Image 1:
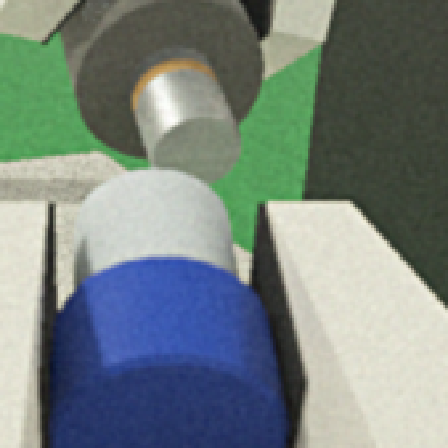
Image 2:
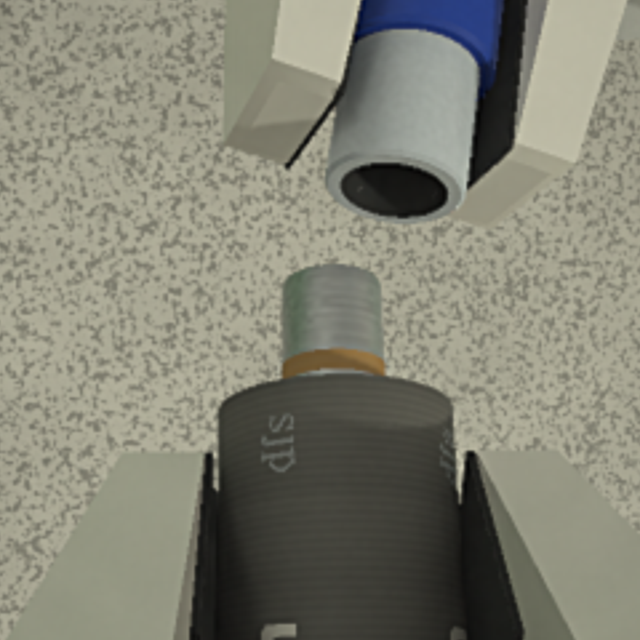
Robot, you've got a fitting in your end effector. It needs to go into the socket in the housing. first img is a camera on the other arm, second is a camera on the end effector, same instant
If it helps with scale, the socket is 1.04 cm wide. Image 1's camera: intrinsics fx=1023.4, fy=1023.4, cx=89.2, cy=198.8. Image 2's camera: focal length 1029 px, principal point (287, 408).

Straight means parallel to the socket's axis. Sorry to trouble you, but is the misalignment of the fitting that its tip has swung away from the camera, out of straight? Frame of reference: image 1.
Yes
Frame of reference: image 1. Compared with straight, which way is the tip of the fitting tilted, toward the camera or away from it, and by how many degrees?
Away from the camera, 5°
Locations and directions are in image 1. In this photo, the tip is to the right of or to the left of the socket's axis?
Right
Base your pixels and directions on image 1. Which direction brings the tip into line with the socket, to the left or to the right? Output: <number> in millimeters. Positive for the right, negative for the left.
-4.9
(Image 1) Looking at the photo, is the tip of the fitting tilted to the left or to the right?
To the right.
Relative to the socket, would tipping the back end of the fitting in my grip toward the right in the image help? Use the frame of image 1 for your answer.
Yes
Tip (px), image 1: (197, 153)
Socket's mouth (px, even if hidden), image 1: (151, 229)
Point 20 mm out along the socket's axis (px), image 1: (141, 111)
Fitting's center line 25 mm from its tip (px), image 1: (147, 22)
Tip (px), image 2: (331, 285)
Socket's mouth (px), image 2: (394, 191)
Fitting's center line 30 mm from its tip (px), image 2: (339, 622)
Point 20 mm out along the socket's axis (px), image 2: (366, 388)
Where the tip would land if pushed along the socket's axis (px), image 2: (348, 174)
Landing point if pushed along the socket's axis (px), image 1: (208, 225)
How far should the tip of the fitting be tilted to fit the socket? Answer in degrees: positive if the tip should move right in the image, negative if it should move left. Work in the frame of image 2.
+9°
